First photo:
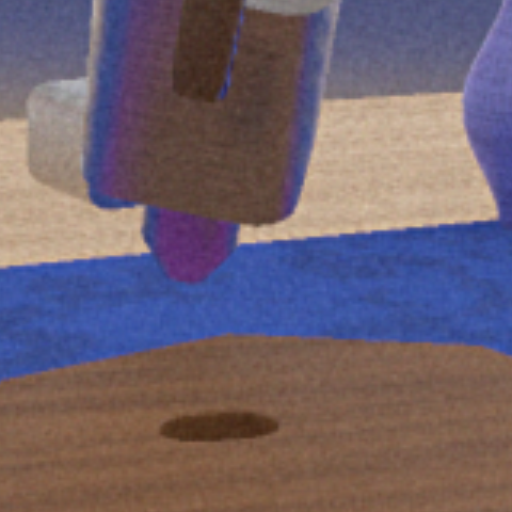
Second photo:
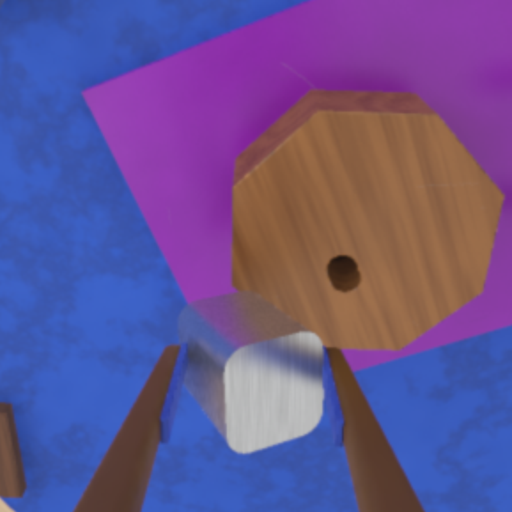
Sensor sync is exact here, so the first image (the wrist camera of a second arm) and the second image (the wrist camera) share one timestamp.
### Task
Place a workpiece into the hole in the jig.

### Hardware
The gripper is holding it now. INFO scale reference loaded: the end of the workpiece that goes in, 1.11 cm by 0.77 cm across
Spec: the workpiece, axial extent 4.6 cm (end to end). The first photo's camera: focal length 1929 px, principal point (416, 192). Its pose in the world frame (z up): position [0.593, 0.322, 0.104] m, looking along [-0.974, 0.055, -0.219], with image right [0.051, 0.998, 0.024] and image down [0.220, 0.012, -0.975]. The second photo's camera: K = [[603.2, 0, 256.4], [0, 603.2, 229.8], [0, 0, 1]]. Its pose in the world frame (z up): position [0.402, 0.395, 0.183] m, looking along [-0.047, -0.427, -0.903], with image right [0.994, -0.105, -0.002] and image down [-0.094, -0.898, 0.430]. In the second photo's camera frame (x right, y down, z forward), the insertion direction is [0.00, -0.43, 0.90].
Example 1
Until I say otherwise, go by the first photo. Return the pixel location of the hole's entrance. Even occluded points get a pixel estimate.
(218, 424)
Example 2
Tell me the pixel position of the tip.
(184, 270)
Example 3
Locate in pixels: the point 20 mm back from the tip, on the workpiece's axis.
(202, 136)
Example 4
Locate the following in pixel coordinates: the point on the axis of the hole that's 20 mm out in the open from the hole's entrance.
(219, 222)
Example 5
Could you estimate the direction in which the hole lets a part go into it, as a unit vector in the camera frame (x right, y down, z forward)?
[-0.02, 0.98, 0.22]
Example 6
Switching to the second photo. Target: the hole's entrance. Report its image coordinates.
(343, 274)
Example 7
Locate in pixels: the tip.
(196, 315)
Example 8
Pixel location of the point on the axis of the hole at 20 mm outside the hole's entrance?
(354, 316)
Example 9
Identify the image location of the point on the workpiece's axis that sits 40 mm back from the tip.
(263, 380)
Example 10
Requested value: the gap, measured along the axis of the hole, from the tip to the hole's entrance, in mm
4.4 mm
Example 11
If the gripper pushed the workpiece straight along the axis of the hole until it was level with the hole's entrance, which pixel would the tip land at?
(197, 306)
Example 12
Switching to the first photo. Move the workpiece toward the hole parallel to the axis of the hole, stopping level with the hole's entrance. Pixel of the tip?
(184, 307)
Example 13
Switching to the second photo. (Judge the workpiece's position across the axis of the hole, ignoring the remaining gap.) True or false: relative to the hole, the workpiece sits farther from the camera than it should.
True
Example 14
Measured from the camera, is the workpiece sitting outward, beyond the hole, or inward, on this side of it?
Outward
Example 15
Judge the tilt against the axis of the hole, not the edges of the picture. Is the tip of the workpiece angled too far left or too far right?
Too far left
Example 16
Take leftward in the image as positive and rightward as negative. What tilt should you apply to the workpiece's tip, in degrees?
-27°
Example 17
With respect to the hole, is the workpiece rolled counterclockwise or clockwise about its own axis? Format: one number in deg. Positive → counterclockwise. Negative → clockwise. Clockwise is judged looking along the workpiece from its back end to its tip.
-22
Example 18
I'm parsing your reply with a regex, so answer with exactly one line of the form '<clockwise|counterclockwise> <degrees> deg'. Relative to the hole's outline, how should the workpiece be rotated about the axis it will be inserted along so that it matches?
counterclockwise 22 deg
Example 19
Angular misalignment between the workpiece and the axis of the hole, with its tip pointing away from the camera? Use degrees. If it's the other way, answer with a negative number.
10
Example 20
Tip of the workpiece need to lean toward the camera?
Yes
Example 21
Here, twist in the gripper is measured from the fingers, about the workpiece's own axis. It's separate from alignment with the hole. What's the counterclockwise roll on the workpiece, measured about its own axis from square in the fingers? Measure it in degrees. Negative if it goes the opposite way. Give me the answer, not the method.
3
